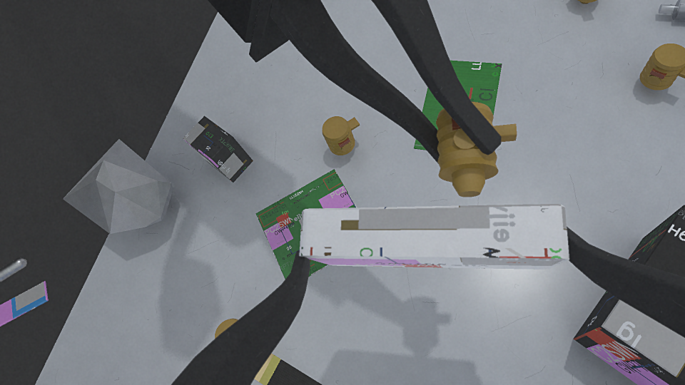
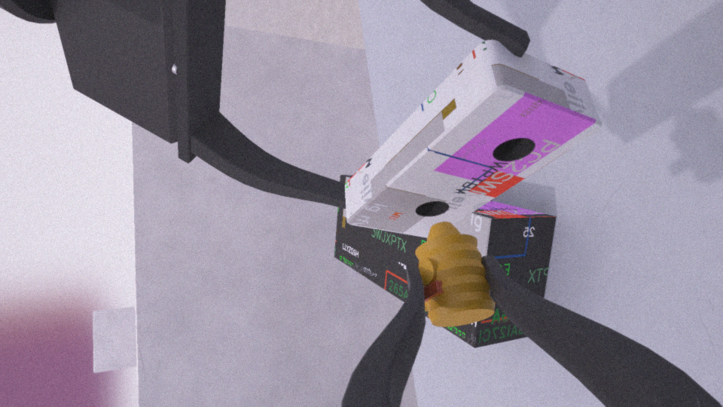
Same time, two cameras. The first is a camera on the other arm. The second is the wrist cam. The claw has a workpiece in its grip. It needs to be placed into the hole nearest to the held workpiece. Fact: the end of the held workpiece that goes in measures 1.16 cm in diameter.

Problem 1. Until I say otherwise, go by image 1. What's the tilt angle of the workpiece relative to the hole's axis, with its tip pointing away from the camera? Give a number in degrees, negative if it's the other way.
-3
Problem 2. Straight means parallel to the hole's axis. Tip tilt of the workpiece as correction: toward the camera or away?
As correction, the tip should be tilted 3° away from the camera.
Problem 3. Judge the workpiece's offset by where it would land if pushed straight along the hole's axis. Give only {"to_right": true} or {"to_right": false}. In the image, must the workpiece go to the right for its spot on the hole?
{"to_right": true}
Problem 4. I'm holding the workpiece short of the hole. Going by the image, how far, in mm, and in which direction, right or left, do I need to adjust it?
4.4 mm, right
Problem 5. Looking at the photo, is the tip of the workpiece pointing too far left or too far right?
It's pointing too far right.
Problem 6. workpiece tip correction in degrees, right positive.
-2
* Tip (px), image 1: [469, 194]
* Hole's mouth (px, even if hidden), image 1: [482, 219]
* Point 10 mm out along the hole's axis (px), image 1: [481, 191]
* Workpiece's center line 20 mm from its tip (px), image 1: [465, 143]
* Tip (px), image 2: [441, 226]
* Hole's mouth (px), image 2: [432, 209]
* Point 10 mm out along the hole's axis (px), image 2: [436, 234]
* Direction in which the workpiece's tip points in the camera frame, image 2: [-0.13, -0.87, 0.47]
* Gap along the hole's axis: 9.0 mm
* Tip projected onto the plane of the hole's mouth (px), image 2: [437, 203]
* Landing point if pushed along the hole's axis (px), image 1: [470, 218]
